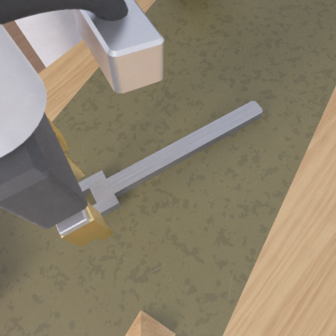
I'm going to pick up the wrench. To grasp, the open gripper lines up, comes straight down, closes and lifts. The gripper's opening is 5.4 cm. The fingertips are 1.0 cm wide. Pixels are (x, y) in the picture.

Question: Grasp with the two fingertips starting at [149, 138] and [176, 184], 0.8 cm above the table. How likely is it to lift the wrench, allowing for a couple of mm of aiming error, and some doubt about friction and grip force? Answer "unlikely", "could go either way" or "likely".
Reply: could go either way
